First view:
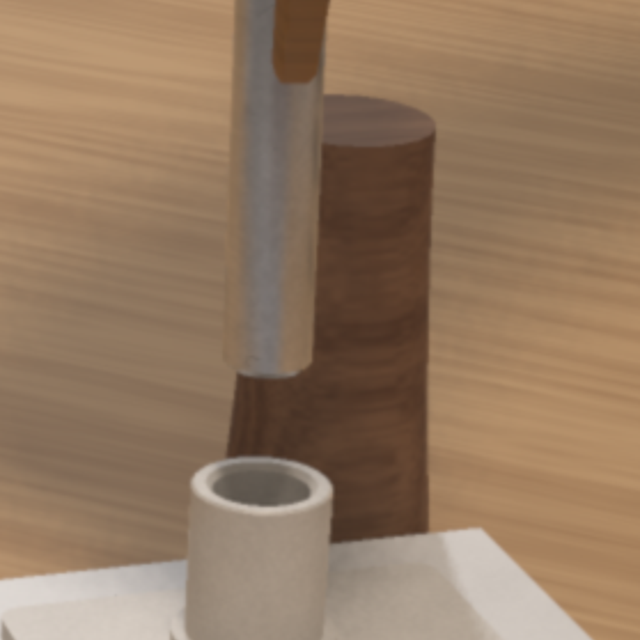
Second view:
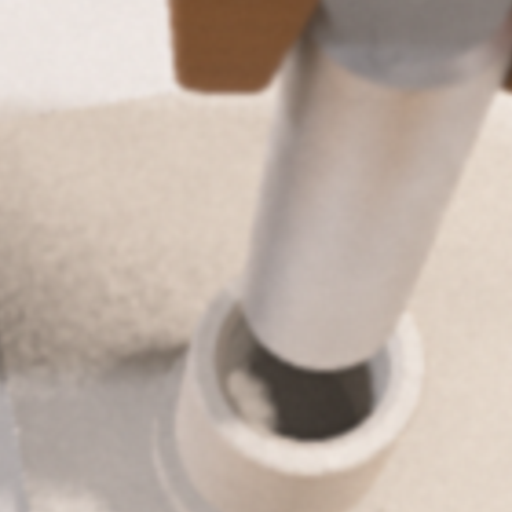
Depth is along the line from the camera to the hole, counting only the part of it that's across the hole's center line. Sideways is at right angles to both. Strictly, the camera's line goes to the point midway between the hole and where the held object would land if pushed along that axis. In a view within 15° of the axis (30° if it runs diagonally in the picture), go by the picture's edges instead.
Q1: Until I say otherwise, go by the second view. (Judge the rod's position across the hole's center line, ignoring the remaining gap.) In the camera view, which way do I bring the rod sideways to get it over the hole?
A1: To the right
